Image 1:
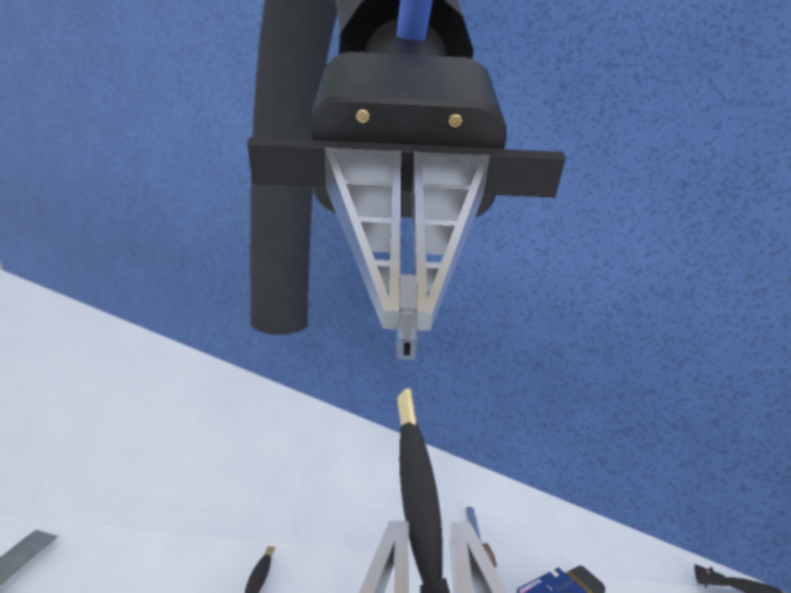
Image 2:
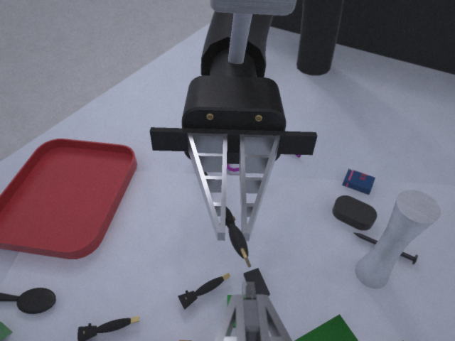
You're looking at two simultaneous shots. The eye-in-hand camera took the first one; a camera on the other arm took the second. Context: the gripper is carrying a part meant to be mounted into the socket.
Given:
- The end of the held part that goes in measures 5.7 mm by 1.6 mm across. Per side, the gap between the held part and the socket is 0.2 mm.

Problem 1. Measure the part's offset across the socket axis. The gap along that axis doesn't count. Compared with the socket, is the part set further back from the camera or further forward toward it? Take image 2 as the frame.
Further forward
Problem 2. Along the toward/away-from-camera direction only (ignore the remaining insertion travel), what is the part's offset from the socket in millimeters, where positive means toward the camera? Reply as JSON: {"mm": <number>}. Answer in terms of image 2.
{"mm": 3}
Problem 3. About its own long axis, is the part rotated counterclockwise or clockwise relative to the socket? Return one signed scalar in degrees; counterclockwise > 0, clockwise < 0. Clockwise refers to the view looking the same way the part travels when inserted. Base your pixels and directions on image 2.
-22
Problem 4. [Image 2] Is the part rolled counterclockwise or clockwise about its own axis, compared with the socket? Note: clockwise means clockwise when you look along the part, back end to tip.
Clockwise
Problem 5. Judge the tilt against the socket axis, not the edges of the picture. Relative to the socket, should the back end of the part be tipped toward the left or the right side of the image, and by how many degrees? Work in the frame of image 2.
Toward the right side, 9 degrees
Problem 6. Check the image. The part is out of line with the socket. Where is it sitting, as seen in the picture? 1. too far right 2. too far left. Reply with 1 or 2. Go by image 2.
1
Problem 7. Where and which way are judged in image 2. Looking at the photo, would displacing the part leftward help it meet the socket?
Yes
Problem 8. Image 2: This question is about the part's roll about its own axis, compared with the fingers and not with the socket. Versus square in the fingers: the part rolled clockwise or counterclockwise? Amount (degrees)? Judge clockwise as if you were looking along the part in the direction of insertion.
24° clockwise
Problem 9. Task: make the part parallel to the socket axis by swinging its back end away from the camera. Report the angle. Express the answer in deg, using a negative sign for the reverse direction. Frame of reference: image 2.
-6
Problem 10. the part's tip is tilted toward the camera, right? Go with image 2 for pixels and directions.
yes
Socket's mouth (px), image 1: (407, 349)
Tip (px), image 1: (404, 393)
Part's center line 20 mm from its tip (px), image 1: (416, 475)
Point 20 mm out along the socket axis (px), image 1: (406, 416)
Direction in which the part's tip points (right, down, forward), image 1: [-0.13, -0.82, 0.56]
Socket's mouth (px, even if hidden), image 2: (247, 291)
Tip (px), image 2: (247, 262)
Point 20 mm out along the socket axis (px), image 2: (245, 261)
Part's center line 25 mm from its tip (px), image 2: (237, 239)
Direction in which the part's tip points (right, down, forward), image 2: [0.15, 0.20, -0.97]
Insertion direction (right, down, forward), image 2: [0.00, 0.32, -0.95]
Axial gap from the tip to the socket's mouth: 15 mm
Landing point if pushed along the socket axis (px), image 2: (250, 285)
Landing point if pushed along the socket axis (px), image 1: (404, 342)
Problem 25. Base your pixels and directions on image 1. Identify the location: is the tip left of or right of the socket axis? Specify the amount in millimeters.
1 mm left
